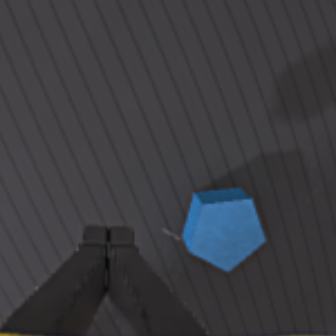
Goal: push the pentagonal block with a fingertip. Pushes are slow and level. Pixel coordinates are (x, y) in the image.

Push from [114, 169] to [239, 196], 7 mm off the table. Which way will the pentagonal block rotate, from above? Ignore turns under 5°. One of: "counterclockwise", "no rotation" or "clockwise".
clockwise
